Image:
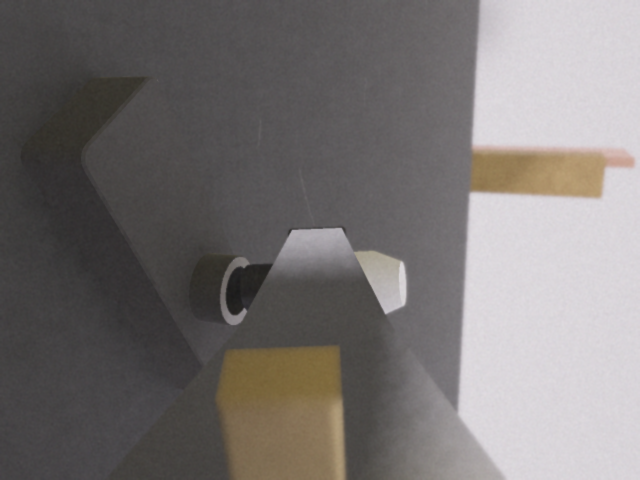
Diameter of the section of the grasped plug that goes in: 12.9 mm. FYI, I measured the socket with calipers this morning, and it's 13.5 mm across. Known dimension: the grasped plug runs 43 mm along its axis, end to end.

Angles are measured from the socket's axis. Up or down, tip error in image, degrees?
Down 8°
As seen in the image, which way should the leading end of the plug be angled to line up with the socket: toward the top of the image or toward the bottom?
top
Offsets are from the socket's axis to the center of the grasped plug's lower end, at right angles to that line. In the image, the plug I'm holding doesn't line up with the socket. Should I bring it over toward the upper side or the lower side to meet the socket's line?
lower
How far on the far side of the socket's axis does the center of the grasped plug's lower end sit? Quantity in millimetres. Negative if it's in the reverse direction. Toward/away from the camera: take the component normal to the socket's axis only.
-0.6
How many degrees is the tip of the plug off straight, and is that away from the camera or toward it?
3°, toward the camera
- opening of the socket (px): (237, 290)
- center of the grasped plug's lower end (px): (243, 288)
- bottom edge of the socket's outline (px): (234, 315)
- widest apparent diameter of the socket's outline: 50 px
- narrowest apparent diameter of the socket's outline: 23 px
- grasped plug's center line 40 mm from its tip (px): (390, 283)
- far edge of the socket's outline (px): (248, 292)
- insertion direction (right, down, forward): [-0.94, -0.08, 0.35]
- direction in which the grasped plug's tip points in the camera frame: [-0.96, 0.05, 0.28]
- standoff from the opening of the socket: 1.9 mm
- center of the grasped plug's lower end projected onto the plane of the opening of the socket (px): (237, 287)
